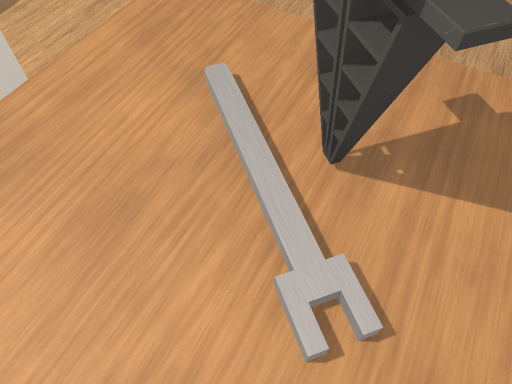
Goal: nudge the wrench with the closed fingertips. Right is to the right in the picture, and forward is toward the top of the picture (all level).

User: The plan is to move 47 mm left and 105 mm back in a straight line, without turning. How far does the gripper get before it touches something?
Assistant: About 43 mm
